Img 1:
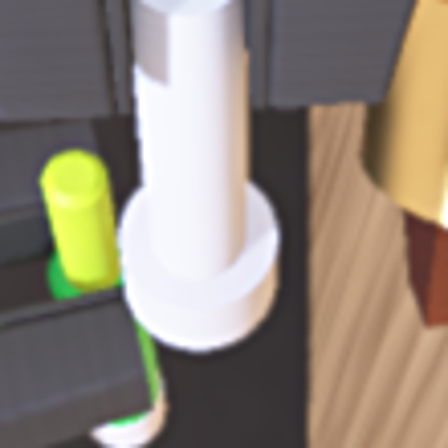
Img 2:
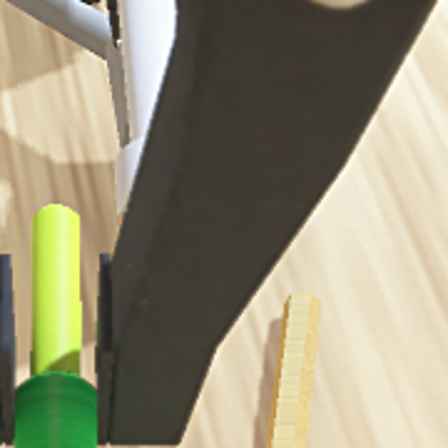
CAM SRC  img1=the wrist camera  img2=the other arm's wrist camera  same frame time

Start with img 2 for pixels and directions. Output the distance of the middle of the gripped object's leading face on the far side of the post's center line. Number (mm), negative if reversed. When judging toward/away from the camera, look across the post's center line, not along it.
9.9

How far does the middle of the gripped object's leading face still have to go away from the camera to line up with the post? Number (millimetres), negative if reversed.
-9.9

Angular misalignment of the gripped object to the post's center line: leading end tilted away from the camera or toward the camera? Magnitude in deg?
Toward, 1°

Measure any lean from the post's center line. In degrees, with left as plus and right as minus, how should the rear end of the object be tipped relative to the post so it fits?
-2°

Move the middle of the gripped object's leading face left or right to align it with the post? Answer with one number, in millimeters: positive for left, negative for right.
14.7

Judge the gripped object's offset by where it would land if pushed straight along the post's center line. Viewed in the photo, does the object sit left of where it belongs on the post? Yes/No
No
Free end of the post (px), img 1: (73, 176)
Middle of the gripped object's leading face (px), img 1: (200, 278)
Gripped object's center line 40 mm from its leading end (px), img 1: (190, 66)
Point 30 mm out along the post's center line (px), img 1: (43, 35)
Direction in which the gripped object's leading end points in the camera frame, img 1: [0.01, 0.52, 0.85]
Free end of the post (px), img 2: (55, 214)
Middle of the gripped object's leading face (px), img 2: (168, 218)
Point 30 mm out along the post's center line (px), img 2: (55, 35)
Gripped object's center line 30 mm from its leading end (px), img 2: (150, 53)
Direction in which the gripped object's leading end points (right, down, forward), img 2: [0.04, 0.86, -0.50]
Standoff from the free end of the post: 5.9 mm
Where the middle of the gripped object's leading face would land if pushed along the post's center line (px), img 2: (170, 254)
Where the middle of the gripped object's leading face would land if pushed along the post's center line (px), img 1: (202, 300)

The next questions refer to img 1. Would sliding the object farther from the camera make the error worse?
No

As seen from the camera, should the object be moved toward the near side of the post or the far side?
far

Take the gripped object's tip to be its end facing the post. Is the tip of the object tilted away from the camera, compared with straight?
No
